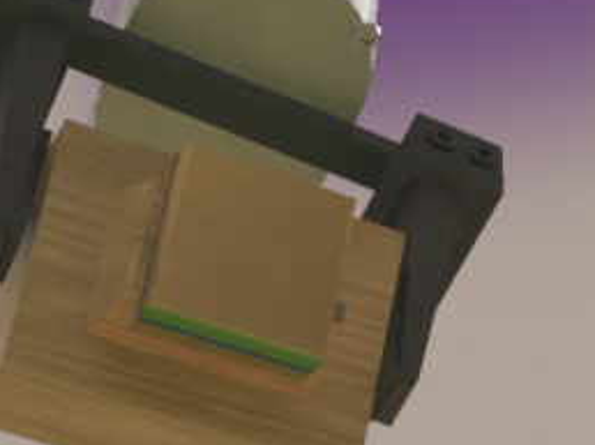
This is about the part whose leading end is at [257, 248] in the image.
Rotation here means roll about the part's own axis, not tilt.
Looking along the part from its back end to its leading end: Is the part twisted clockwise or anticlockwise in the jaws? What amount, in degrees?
4° clockwise
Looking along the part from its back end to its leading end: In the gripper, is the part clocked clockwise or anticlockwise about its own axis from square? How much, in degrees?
4° clockwise
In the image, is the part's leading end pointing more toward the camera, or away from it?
toward
